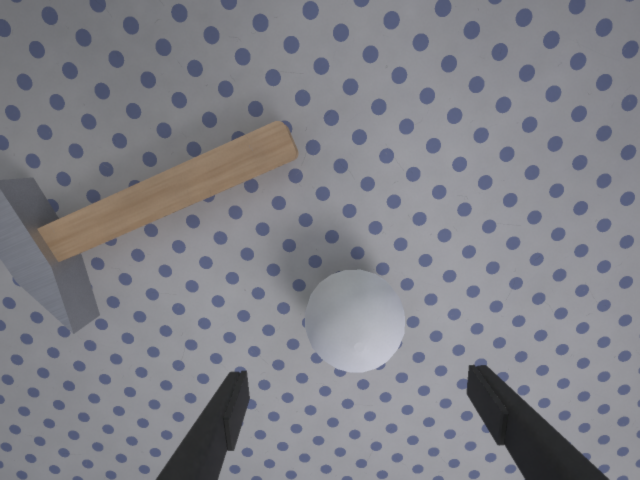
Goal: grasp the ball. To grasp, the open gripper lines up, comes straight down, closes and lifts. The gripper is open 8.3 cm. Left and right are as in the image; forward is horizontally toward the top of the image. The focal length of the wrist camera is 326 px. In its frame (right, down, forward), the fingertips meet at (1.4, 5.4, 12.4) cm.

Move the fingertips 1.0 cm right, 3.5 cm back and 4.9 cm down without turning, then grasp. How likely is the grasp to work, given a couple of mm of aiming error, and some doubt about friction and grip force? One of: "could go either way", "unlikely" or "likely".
unlikely

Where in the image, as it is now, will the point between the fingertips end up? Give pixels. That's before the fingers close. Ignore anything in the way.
(364, 377)
